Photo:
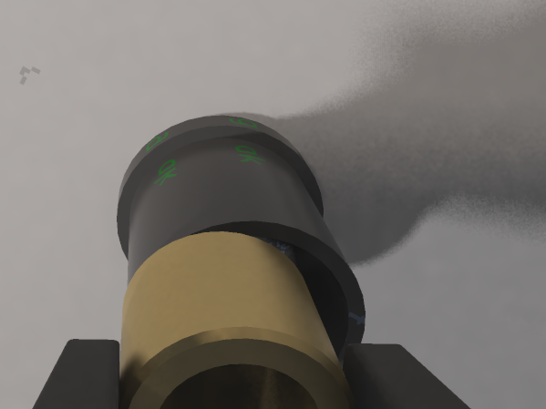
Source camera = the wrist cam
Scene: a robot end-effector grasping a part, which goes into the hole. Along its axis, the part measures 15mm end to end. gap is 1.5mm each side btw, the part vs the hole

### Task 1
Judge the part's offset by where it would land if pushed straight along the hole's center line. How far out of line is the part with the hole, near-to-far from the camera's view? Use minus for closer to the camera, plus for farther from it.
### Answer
-4.1 mm

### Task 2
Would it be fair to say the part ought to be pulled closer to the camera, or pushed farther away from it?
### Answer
pushed

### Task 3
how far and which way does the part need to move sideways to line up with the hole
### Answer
3.0 mm right

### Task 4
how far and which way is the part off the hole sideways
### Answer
3.0 mm left
